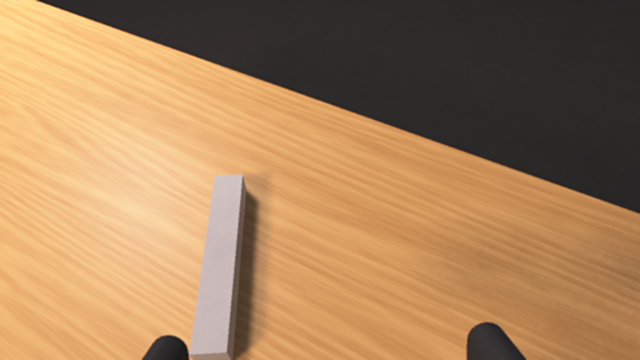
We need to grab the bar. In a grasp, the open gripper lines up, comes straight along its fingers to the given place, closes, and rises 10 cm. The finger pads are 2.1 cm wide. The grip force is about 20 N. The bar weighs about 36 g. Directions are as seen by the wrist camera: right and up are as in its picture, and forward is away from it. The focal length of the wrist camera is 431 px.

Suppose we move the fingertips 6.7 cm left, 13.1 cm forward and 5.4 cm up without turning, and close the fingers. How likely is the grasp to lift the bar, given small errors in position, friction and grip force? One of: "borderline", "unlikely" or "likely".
unlikely
